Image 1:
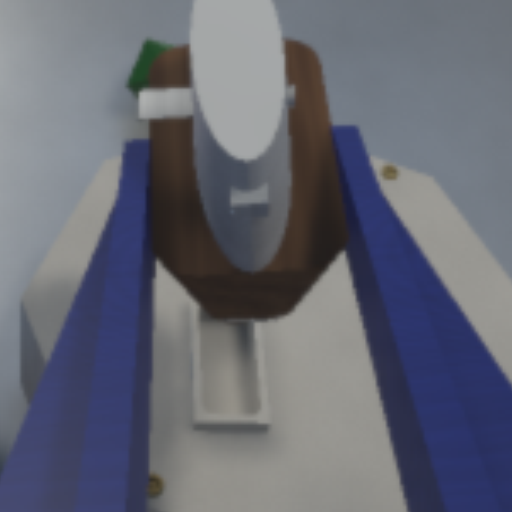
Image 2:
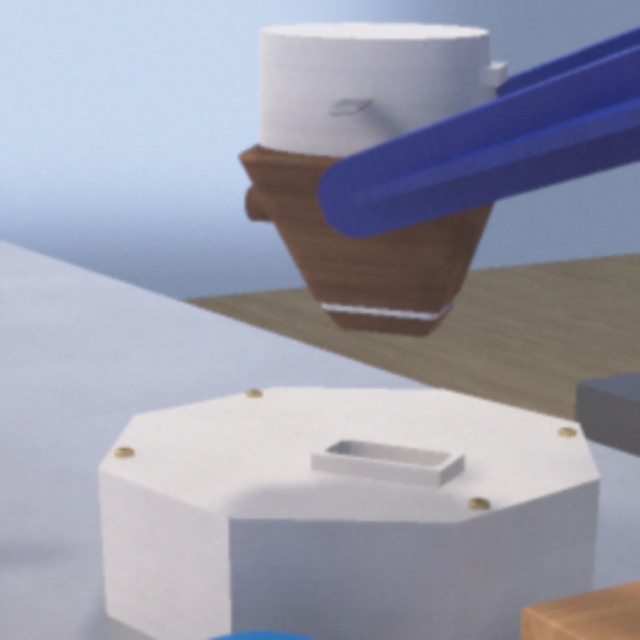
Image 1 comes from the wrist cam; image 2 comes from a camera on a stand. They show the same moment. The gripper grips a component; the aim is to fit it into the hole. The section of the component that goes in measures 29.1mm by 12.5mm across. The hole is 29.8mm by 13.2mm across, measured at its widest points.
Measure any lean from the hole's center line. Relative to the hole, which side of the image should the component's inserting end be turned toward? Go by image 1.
Left
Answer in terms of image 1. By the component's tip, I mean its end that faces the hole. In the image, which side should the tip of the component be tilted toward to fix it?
Left
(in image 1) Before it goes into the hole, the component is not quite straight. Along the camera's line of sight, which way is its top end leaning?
Toward the camera
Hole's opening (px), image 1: [228, 356]
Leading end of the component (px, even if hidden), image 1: [247, 276]
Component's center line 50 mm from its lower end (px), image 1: [239, 109]
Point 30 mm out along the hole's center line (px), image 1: [248, 278]
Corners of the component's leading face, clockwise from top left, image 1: [221, 236], [266, 233], [275, 320], [227, 323]
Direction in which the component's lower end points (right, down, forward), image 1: [0.06, 0.71, 0.70]
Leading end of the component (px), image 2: [389, 325]
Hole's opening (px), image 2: [388, 452]
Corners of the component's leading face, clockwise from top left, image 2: [336, 328], [353, 314], [441, 323], [426, 337]
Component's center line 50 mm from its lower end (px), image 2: [375, 104]
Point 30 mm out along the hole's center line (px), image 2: [390, 328]
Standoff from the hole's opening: 31 mm
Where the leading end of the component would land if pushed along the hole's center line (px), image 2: [387, 452]
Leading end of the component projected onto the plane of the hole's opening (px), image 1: [227, 355]
